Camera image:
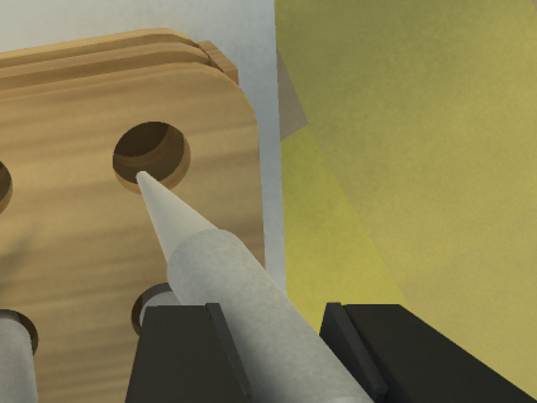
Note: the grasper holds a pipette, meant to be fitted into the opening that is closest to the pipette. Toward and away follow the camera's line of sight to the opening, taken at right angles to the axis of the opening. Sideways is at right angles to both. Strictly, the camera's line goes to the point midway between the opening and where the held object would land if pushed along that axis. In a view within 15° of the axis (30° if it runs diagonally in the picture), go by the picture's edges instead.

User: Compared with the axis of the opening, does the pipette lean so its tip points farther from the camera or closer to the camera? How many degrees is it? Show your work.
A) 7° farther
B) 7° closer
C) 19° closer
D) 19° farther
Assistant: Tip at (141, 176)
50 mm back along its center line: (253, 330)
If it were straight, that would be at (204, 311)
The difference has a component of 40.0 px farther from the camera
At about 6.28 px/mm, that's 40.0 / 6.28 = 6.4 mm
Its tail end leans asin(6.4 / 50) = 7° that way, so its tip points closer to the camera
So: B

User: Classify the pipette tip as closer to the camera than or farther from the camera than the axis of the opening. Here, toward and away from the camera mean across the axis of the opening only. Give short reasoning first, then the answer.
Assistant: Tip at (141, 176), opening at (151, 159)
Gap along the axis ≈ 23.1 mm
Pushed straight in, it lands at (122, 135)
Its miss has a component of 34.4 px closer to the camera
Scale that way ≈ 4.54 px/mm
Offset = 34.4 / 4.54 = 7.6 mm
So: Closer

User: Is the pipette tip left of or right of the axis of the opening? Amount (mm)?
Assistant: 3.1 mm left

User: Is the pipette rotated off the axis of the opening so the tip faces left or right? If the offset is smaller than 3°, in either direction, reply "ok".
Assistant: Left
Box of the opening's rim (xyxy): [112, 121, 190, 195]
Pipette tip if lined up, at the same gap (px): (173, 202)
